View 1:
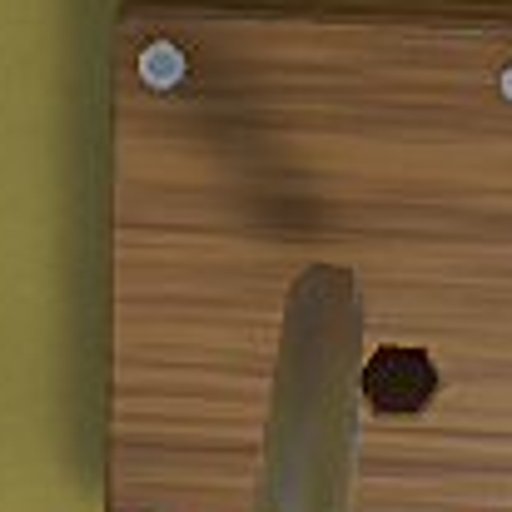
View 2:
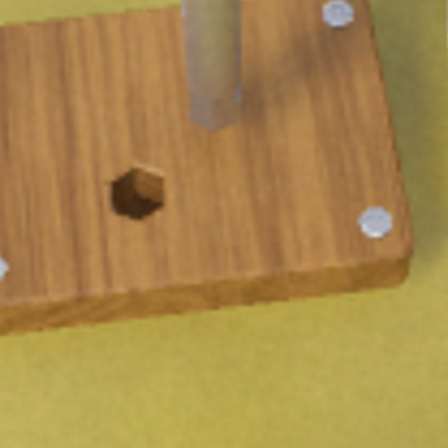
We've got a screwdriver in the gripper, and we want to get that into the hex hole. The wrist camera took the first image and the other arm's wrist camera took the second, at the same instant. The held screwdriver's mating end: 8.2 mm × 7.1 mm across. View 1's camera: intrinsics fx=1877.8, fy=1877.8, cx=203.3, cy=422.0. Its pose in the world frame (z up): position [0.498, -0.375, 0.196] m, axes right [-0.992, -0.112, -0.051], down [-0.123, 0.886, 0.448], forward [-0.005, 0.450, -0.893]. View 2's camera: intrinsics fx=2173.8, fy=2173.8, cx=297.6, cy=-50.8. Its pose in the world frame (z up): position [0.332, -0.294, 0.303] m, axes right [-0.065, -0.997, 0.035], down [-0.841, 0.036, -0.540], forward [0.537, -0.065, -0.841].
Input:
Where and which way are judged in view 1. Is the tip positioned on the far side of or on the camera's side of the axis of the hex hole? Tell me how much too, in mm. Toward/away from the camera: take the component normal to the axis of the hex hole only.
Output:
Camera's side, 13.5 mm
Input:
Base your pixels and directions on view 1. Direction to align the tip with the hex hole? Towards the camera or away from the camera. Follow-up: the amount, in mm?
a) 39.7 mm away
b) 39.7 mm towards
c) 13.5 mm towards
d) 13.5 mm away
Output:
d
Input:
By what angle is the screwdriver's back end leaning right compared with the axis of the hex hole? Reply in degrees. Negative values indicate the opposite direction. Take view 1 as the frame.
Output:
-3.3
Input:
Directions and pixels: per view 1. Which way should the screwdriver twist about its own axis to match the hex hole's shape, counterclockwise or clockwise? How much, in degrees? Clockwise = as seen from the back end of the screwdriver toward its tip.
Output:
Counterclockwise, 8.8°
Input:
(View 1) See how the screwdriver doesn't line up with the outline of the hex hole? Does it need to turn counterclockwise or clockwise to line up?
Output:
counterclockwise
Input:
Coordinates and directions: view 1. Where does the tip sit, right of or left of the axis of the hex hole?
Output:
Left
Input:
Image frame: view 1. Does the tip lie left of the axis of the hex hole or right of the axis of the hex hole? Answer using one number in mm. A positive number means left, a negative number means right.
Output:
6.9
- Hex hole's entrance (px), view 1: (398, 382)
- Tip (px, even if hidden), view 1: (327, 294)
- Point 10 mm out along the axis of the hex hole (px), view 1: (402, 423)
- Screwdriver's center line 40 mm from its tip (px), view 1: (303, 485)
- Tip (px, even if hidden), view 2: (214, 111)
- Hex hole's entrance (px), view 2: (138, 191)
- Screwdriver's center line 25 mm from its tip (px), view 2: (211, 17)
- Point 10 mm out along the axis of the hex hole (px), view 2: (136, 160)
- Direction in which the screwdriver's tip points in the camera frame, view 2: [-0.01, 0.58, 0.81]
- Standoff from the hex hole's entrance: 6.5 mm
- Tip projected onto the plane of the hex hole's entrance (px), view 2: (214, 132)
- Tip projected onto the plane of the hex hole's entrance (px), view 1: (326, 271)
